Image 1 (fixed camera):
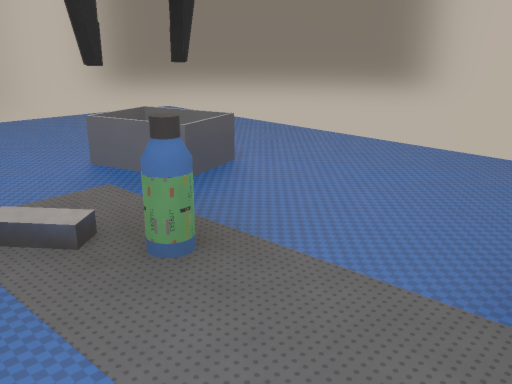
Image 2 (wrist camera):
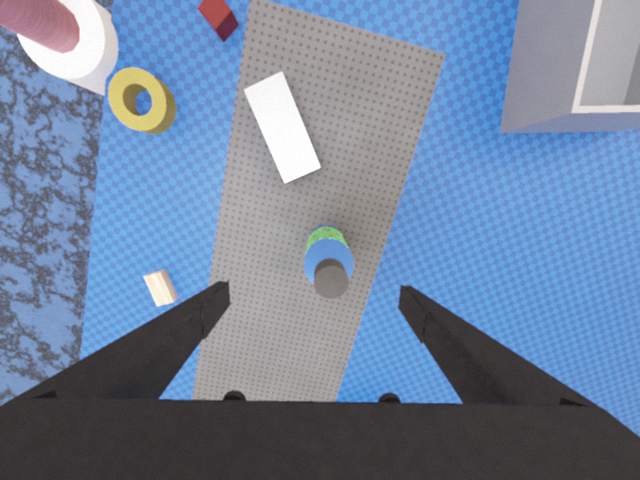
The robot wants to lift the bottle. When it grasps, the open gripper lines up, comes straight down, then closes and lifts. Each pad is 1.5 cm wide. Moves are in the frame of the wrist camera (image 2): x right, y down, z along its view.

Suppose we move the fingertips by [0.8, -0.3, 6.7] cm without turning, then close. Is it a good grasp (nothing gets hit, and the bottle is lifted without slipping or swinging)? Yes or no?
Yes

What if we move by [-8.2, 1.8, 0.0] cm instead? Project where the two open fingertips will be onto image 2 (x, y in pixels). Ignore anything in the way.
[89, 323] and [260, 327]

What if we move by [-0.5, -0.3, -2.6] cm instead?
[198, 299] and [407, 303]
